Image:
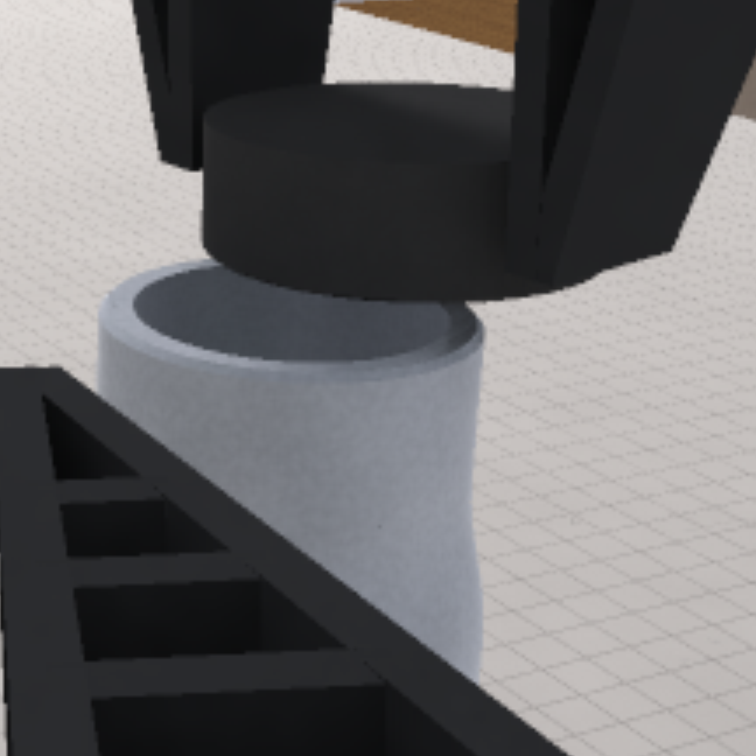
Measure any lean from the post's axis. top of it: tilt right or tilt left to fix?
right
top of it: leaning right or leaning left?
left
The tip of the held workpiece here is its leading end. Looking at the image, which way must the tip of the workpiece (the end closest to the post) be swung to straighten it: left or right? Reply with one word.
left
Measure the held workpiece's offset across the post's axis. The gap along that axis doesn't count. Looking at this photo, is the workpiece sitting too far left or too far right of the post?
It's sitting too far right.
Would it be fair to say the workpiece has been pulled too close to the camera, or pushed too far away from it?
pushed
